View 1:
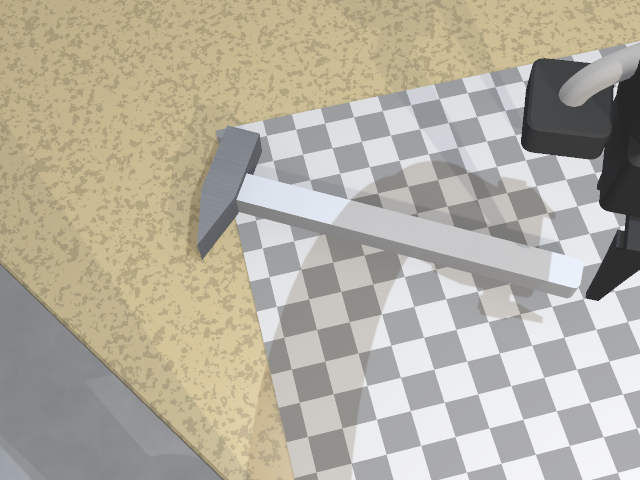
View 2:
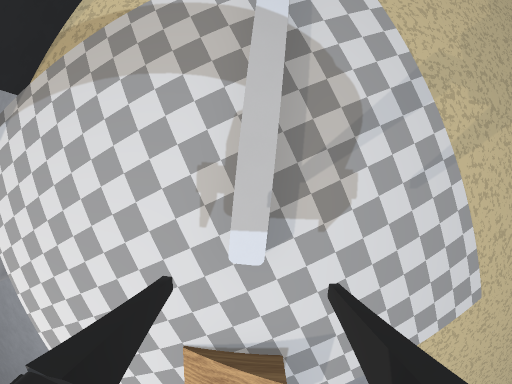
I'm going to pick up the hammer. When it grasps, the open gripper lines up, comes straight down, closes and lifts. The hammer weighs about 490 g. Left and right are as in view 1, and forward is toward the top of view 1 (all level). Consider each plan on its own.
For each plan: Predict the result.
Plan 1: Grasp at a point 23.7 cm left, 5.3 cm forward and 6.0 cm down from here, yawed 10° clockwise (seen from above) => It's held firmly, and lifts cleanly.
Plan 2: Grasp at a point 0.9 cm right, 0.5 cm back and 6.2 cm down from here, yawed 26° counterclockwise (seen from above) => A finger catches its edge, and pushes it aside.
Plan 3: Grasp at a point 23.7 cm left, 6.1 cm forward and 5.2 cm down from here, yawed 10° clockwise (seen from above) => It's held firmly, and lifts cleanly.
